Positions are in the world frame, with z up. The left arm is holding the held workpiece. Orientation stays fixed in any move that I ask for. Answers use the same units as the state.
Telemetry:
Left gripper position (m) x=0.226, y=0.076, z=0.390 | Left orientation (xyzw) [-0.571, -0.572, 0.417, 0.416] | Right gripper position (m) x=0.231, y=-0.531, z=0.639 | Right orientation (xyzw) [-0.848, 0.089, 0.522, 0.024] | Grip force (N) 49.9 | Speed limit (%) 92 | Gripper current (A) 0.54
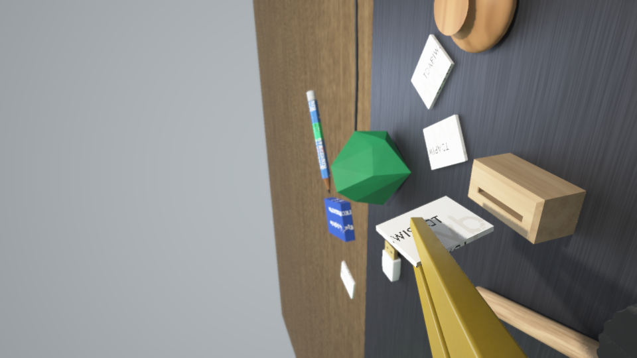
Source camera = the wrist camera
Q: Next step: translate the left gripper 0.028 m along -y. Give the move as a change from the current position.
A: x=0.000, y=-0.028, z=0.000
